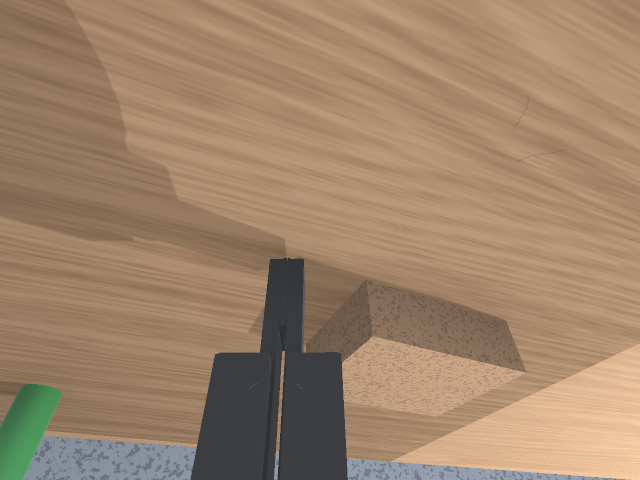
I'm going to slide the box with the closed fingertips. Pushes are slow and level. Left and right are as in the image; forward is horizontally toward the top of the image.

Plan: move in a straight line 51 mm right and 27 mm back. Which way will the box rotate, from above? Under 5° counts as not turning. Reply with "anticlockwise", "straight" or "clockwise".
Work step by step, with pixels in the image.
The push goes from (288, 272) to (413, 311).
In the image, it goes mostly right.
The center of mass is at (406, 357). Projected to the push's height, it's at (403, 343).
The push's line passes above the center of mass.
Pushing right, above the center of mass, turns it clockwise.
Answer: clockwise
